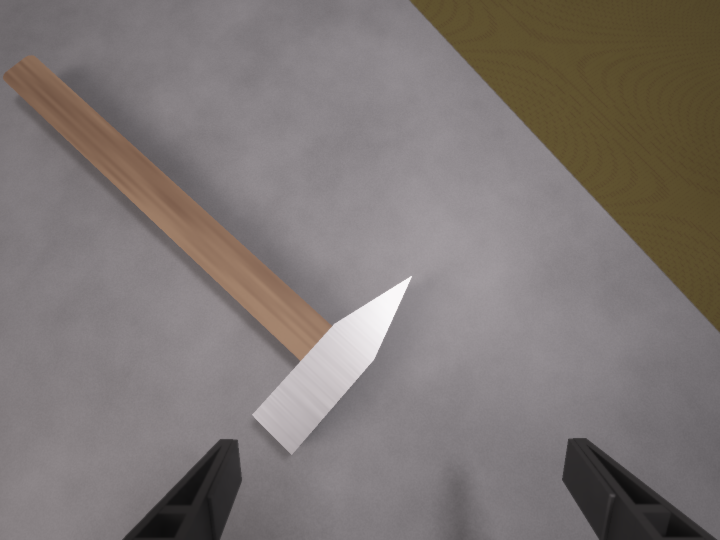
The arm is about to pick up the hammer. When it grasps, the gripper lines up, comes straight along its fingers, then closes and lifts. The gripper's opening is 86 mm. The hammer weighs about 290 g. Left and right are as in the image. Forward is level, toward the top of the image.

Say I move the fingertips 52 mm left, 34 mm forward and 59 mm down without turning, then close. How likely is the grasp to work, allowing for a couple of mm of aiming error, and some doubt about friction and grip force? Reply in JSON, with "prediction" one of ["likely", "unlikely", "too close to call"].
{"prediction": "unlikely"}

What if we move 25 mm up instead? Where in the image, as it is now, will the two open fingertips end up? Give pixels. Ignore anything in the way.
(203, 485) and (624, 484)
